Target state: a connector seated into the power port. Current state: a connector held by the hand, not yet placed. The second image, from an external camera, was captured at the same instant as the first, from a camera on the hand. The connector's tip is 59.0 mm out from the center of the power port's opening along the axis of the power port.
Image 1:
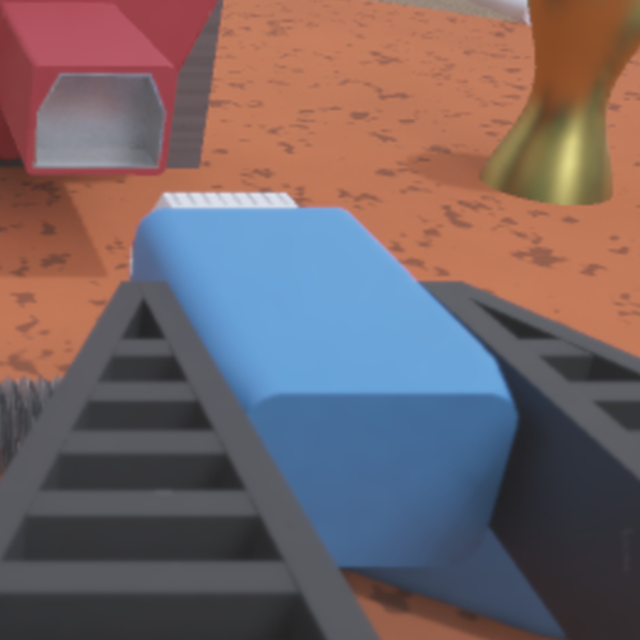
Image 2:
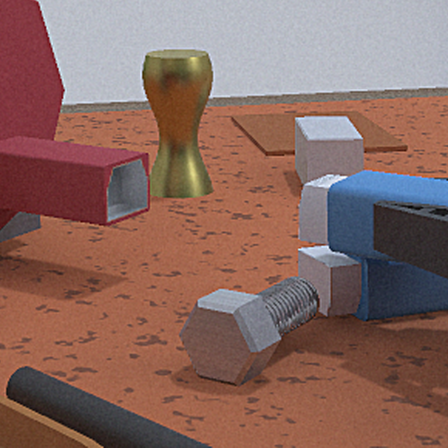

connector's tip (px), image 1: [215, 252]
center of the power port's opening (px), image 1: [100, 121]
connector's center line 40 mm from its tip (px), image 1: [337, 438]
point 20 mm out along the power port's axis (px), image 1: [127, 163]
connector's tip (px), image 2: [316, 205]
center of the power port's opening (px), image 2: [127, 189]
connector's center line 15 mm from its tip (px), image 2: [368, 213]
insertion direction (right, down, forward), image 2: [-0.79, -0.04, 0.61]
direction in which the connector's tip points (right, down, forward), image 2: [-0.78, -0.04, 0.63]
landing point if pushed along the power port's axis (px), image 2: [130, 178]
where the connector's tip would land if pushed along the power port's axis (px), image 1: [111, 104]

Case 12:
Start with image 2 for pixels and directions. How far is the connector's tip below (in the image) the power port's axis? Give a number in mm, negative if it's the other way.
-3.0

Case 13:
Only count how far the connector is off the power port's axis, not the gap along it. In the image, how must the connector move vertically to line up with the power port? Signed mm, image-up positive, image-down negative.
-3.0 mm

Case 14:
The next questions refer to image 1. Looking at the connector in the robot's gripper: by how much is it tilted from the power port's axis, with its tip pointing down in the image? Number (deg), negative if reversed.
0

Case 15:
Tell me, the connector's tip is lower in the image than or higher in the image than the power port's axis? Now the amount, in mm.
higher, 2.7 mm

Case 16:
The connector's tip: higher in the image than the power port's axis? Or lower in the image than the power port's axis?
higher
